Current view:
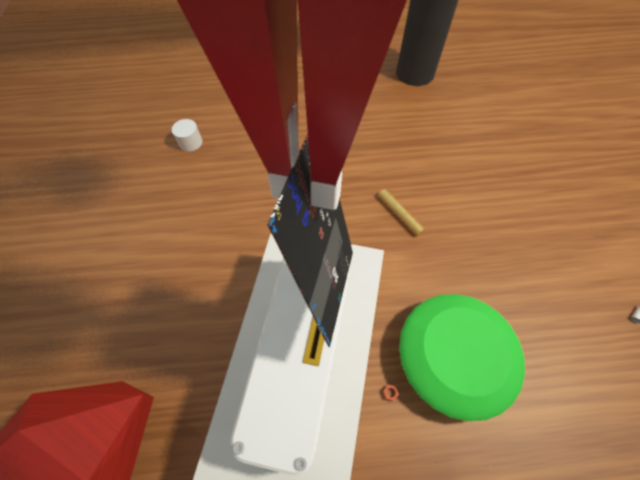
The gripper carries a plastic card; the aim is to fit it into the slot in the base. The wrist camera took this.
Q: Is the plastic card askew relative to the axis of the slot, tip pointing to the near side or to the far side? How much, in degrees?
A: 11° to the near side

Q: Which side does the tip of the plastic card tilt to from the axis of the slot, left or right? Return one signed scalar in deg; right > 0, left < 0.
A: 13

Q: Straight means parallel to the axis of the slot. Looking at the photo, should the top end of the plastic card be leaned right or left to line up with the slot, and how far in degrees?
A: Right, 13°

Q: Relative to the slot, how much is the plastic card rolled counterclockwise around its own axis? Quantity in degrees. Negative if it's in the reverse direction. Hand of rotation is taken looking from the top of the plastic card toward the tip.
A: -1

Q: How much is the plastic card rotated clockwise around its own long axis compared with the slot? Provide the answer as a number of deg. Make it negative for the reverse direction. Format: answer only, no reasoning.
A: 1

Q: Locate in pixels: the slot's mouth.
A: [322, 308]

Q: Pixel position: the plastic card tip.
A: [341, 296]

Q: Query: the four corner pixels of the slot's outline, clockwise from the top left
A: [329, 263], [334, 264], [314, 359], [309, 358]

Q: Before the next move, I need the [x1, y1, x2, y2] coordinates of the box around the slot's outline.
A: [309, 263, 334, 359]

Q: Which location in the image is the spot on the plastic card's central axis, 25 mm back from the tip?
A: [332, 268]

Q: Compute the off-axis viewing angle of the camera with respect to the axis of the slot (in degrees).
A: 17

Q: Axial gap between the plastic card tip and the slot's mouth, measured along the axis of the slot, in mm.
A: 27 mm

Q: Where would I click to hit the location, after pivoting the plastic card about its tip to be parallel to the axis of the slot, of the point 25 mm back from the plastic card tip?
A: [344, 277]

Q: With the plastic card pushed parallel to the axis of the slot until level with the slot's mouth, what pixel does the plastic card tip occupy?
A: [339, 311]
